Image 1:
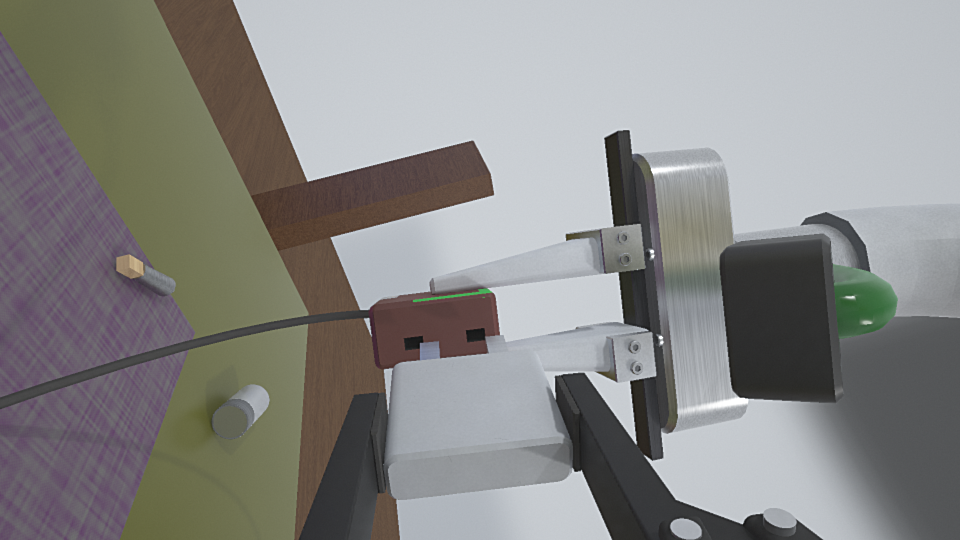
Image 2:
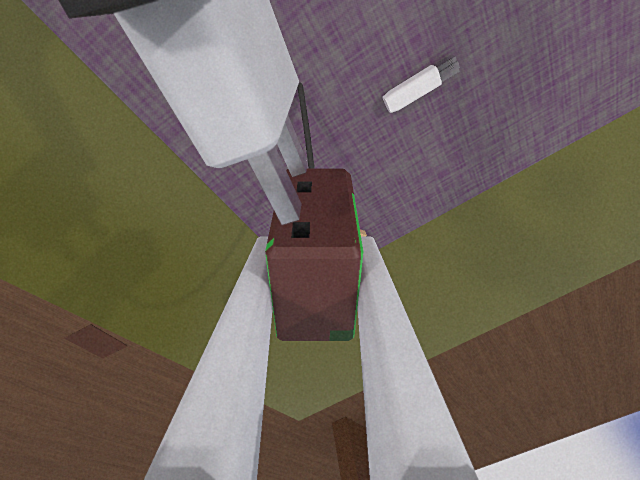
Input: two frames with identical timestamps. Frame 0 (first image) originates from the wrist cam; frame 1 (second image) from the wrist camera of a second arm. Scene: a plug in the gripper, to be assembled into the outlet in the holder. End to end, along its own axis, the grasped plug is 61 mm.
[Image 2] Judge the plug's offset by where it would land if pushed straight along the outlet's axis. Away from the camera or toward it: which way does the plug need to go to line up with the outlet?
away
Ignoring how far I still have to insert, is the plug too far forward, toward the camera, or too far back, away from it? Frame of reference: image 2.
It's too far forward.
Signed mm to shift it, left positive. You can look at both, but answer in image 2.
-1.3 mm
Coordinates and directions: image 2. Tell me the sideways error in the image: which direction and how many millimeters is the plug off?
Left, 1.3 mm
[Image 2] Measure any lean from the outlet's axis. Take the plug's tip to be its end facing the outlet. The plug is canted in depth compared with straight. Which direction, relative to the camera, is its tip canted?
Toward the camera
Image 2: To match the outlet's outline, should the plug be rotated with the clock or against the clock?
against
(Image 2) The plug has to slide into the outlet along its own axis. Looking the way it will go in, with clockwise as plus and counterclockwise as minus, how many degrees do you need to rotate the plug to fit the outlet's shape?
-2°
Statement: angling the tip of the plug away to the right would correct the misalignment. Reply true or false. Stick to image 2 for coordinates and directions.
false
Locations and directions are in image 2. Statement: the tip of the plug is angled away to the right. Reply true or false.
true
